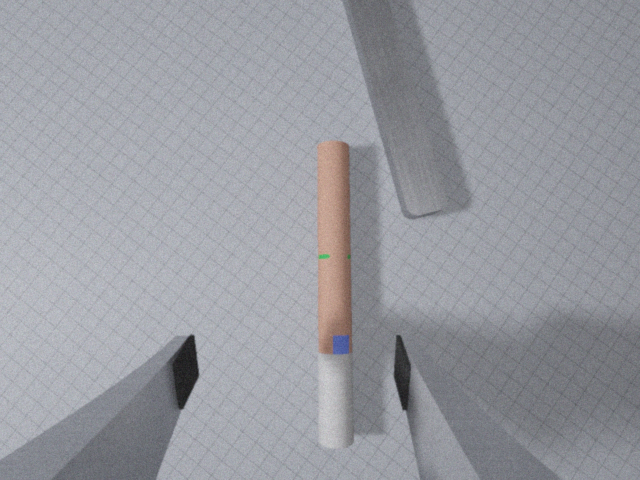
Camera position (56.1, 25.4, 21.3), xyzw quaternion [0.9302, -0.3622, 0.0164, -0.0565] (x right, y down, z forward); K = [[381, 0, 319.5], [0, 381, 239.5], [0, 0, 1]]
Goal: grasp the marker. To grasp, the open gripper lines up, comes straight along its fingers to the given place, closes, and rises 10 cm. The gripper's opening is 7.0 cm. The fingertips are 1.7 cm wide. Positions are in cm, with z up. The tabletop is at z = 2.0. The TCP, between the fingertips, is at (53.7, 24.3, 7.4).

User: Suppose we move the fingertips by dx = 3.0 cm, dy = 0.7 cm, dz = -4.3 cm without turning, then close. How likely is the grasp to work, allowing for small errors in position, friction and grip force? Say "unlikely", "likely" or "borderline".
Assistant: likely

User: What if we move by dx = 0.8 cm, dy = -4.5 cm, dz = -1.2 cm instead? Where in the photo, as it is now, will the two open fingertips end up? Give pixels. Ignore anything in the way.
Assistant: (302, 424) and (488, 425)

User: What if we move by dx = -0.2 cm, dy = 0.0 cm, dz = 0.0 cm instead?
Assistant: (192, 359) and (389, 360)

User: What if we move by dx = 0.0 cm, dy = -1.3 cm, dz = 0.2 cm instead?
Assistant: (220, 384) and (422, 385)

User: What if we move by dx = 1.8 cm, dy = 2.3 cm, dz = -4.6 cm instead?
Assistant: (225, 276) and (370, 276)
